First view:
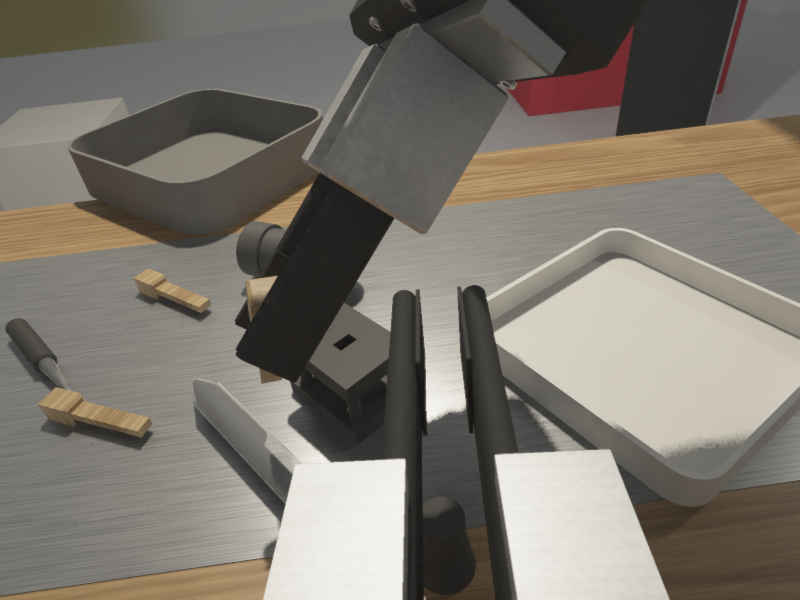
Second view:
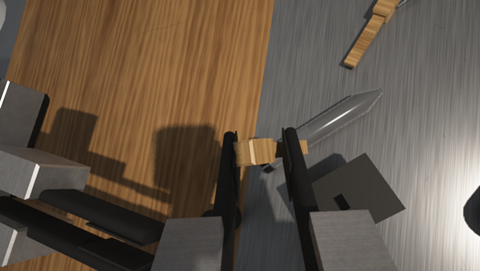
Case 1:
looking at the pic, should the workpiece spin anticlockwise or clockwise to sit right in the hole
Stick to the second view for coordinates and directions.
anticlockwise
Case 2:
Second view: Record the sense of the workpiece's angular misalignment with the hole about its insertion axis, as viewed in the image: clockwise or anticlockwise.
clockwise
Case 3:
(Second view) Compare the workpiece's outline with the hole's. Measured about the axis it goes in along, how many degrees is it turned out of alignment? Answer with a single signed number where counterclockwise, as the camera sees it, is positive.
-27 degrees
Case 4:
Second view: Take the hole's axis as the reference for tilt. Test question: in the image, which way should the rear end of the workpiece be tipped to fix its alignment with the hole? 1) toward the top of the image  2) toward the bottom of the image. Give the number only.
1
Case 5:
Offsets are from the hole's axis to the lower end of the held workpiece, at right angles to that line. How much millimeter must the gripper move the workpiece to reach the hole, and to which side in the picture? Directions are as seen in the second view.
16.8 mm to the right
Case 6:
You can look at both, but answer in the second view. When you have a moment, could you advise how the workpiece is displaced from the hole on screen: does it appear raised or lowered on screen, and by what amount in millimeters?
Raised, 29.3 mm
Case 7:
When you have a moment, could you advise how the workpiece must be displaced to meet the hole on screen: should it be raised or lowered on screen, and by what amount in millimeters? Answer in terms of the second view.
Lowered, 29.3 mm
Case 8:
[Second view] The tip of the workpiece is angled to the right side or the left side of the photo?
It is angled to the right side.
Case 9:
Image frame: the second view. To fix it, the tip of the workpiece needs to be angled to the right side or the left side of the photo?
It needs to be angled to the left side.
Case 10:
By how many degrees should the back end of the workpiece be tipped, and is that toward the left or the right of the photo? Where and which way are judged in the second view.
18°, toward the right.
